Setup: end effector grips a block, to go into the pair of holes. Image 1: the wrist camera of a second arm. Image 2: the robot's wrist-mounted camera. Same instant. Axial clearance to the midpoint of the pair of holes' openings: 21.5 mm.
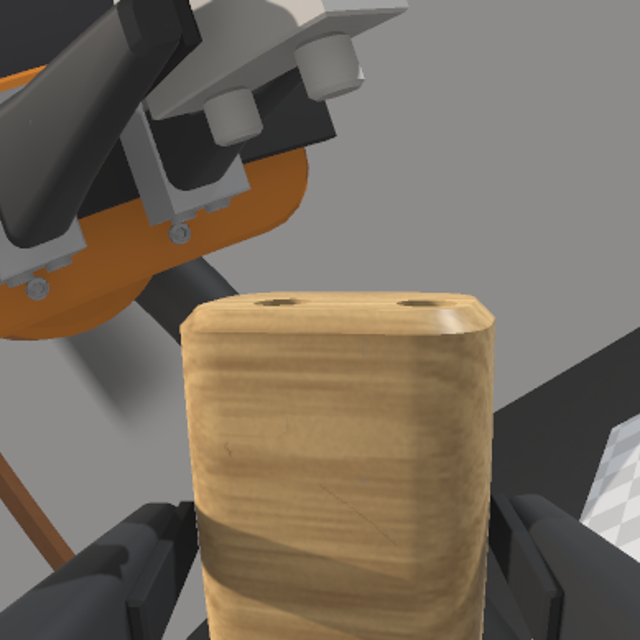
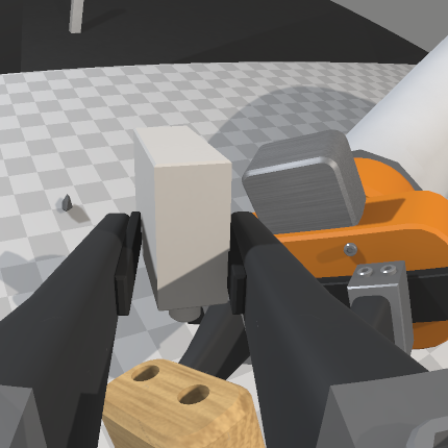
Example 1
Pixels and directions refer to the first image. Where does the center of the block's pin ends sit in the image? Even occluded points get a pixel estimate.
(285, 117)

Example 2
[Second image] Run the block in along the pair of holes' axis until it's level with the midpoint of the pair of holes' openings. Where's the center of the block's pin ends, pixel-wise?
(202, 377)

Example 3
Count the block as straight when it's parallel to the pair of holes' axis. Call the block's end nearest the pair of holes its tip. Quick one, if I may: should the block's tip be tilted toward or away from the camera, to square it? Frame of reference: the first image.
Toward

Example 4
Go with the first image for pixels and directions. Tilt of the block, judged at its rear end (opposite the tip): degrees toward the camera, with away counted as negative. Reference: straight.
2°

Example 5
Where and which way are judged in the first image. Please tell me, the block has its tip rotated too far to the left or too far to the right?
Too far to the right.

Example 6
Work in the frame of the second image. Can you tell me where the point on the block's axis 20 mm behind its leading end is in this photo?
(175, 201)

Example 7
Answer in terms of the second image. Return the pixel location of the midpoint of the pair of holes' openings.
(167, 383)

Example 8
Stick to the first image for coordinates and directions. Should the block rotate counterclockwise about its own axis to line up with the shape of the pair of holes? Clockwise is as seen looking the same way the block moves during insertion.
yes

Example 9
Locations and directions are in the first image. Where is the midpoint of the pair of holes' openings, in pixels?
(352, 302)

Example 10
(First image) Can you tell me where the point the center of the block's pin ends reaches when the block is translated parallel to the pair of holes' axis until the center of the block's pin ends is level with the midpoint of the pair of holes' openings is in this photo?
(291, 307)

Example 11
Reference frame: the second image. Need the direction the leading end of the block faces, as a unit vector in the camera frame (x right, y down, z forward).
[0.01, 0.97, 0.25]

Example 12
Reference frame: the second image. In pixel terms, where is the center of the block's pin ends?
(176, 293)

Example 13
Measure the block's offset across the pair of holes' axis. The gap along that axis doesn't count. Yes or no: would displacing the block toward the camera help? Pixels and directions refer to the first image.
No

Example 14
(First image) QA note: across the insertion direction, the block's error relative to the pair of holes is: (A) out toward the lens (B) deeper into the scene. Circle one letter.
A

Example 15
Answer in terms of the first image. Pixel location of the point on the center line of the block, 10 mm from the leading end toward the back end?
(257, 36)

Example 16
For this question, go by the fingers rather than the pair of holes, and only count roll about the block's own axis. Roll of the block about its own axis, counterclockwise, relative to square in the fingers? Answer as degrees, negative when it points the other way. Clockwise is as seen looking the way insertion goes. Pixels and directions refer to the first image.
+11

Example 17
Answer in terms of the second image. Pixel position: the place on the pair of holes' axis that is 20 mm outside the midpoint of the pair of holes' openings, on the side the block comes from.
(141, 306)

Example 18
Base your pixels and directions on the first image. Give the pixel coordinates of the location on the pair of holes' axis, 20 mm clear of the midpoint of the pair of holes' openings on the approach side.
(348, 132)

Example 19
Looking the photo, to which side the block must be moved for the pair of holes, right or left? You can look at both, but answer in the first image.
Right

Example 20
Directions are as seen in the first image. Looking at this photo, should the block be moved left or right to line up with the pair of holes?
It should be moved right.
